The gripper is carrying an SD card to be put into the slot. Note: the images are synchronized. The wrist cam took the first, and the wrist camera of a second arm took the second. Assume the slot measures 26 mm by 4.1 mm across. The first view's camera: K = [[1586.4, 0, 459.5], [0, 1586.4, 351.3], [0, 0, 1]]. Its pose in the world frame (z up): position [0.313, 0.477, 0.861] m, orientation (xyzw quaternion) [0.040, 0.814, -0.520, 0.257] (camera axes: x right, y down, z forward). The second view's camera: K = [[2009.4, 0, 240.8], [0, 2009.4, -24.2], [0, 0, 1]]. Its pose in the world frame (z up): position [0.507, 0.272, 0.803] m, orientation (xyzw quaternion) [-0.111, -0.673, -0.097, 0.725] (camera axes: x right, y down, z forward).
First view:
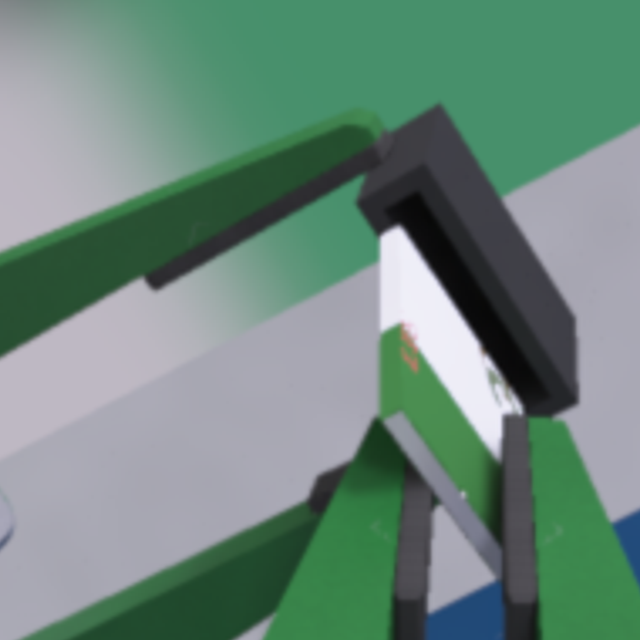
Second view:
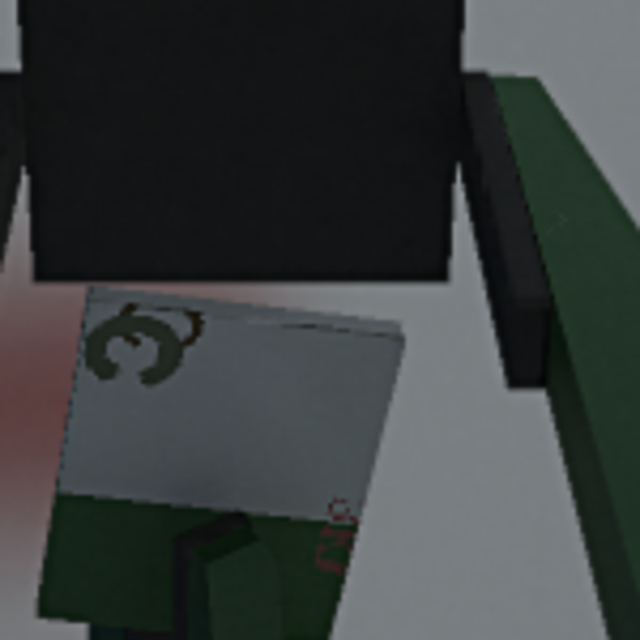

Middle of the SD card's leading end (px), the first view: (453, 323)
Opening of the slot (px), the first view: (469, 305)
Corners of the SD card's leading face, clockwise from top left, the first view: (380, 235), (399, 225), (520, 406), (503, 415)
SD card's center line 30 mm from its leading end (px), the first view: (466, 504)
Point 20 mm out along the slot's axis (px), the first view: (458, 386)
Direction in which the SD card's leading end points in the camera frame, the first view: [-0.04, -0.51, 0.86]
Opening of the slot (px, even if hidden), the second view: (241, 252)
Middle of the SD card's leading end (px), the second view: (248, 310)
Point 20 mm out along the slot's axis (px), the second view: (241, 463)
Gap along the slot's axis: 4.3 mm
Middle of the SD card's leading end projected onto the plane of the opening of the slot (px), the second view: (248, 262)
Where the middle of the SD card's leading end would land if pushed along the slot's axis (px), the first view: (455, 307)
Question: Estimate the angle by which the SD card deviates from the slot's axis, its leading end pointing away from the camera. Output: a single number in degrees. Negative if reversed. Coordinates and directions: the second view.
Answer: 0
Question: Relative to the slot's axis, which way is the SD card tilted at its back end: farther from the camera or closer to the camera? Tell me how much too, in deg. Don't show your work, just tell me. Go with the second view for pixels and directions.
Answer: 0°
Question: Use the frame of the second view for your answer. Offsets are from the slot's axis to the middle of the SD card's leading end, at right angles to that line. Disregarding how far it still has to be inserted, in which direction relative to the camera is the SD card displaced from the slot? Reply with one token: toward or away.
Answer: toward
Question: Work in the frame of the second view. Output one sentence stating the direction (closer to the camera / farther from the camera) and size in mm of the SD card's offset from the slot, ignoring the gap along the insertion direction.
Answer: The SD card is 1.3 mm closer to the camera.
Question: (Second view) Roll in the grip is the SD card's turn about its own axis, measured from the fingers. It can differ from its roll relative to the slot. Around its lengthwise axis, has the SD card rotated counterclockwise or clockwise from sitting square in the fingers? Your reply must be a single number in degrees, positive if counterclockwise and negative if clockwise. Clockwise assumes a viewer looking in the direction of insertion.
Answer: 31
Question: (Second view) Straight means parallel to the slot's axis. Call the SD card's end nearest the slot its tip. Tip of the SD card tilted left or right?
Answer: Right
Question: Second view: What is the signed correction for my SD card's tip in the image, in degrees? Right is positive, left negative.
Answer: -10°
